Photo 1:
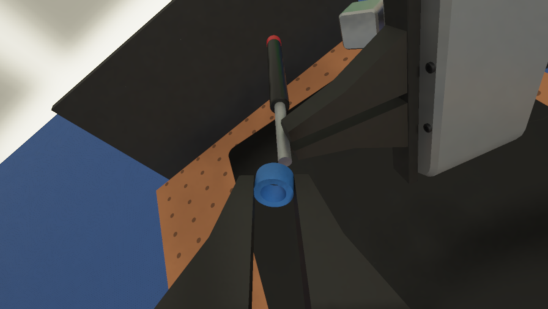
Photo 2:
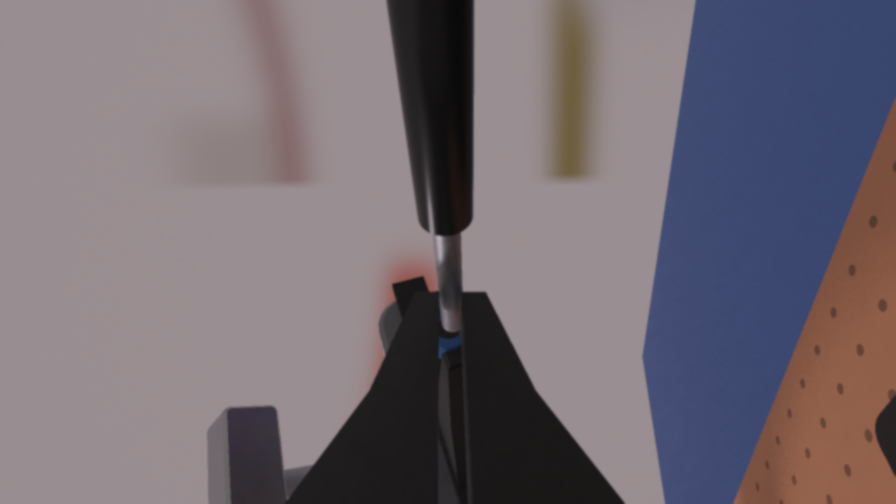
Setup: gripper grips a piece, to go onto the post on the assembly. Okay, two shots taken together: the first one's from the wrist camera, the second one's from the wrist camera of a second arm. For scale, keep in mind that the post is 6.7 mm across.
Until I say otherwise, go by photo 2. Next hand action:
Tilt the piece's back end 6° right and 5° closer to the camera, pivoting on its leading end. Move the piece 0.005 m closer to the camera. Then push it straight on.
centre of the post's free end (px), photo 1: [285, 161]
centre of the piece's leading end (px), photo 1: [274, 176]
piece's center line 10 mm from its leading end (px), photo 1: [273, 192]
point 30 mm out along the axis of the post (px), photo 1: [290, 213]
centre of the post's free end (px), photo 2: [452, 322]
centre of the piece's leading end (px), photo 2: [448, 323]
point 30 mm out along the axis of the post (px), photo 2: [455, 362]
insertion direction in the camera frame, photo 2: [-0.04, -0.61, -0.79]
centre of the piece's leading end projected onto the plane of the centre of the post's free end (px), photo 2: [446, 308]
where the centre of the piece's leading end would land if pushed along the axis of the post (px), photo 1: [274, 161]

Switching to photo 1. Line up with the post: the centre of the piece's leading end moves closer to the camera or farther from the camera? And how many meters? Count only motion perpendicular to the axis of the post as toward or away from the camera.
farther, 0.001 m
